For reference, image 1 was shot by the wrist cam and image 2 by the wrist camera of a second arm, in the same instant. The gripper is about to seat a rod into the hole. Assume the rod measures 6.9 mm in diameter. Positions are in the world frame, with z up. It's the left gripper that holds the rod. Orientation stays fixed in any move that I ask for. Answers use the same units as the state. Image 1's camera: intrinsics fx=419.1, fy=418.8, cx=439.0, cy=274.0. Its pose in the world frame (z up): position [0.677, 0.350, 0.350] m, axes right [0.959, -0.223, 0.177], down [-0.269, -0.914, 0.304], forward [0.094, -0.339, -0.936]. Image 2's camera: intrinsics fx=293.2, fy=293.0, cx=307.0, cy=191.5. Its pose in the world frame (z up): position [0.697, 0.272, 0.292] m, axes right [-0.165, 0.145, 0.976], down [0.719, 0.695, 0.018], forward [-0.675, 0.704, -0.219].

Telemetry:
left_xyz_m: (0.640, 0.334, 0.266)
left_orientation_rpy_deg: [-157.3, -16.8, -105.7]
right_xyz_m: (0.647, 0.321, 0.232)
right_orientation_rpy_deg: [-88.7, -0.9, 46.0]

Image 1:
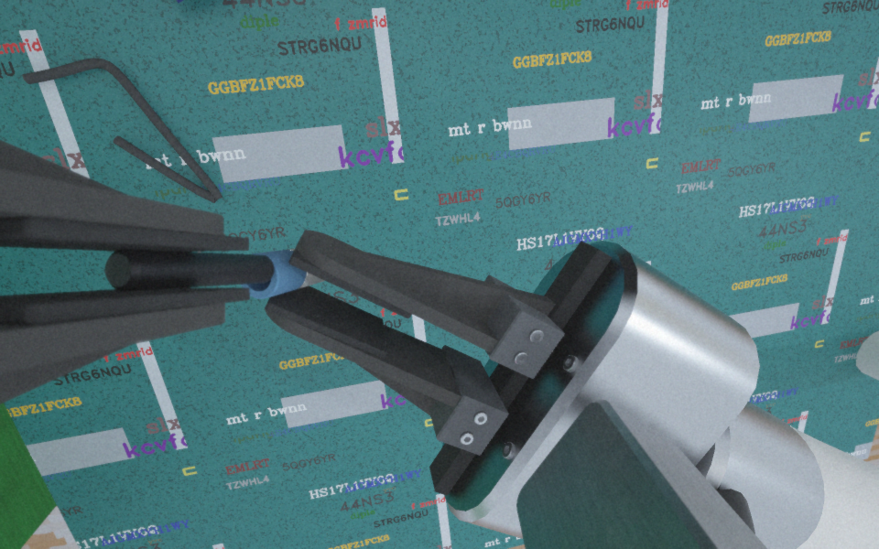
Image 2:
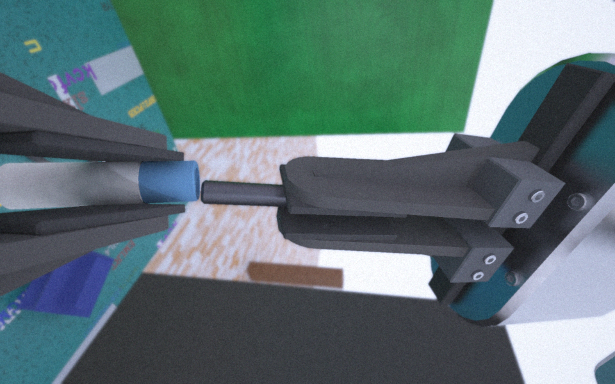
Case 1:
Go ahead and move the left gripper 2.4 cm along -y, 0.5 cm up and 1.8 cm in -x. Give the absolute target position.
(0.622, 0.310, 0.271)
